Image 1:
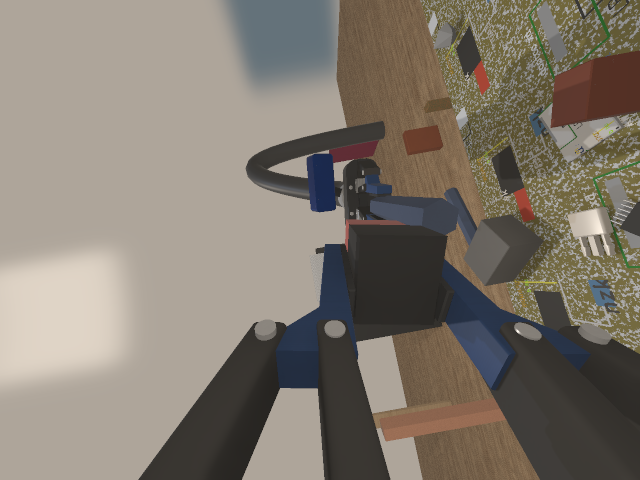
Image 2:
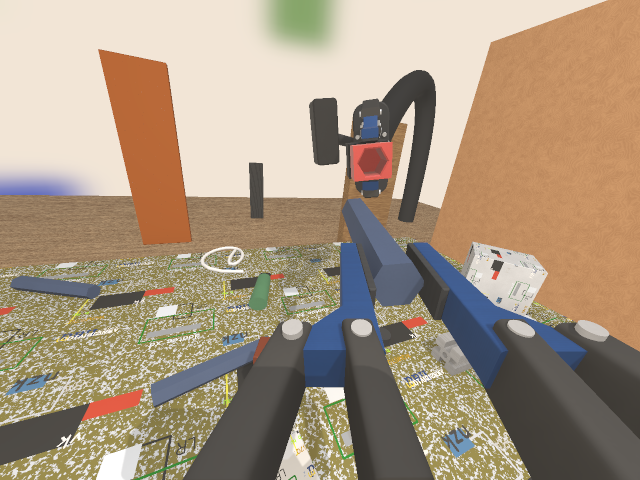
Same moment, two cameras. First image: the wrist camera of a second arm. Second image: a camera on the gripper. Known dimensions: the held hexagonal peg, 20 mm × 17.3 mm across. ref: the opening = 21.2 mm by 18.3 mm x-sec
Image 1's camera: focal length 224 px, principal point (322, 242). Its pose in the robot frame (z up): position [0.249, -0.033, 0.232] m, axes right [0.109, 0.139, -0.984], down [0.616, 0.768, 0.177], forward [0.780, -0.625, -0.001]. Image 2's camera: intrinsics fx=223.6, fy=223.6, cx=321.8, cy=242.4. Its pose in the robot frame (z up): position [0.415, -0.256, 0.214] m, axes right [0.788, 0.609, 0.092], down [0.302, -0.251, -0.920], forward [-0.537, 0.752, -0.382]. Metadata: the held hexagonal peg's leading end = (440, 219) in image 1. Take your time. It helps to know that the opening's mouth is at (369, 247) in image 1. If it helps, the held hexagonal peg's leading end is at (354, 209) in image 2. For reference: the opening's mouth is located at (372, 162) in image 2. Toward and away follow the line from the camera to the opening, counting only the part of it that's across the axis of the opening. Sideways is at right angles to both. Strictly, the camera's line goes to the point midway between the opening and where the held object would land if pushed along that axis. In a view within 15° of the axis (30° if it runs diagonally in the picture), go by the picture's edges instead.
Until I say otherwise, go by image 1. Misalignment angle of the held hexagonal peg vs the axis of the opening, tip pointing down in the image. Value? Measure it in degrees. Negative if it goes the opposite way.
-2
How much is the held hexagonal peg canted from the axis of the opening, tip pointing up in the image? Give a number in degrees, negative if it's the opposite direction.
2
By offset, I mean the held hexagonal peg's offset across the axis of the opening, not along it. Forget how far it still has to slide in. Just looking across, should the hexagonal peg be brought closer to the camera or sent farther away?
closer
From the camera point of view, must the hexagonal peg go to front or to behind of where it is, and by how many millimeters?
To front, 23.0 mm
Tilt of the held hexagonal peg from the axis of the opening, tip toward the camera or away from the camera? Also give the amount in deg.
1° away
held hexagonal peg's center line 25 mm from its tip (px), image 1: (417, 214)
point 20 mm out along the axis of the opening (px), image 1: (362, 238)
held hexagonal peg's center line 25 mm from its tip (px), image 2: (359, 218)
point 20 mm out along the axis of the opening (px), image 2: (379, 165)
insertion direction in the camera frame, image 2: [0.01, -0.42, 0.91]
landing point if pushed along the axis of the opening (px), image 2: (354, 209)
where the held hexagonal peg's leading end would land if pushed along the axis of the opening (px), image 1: (440, 219)
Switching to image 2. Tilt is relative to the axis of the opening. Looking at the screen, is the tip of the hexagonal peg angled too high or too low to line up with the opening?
Too low
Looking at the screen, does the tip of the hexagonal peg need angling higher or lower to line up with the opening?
Higher
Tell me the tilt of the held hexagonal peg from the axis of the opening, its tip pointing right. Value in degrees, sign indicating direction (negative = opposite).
-1
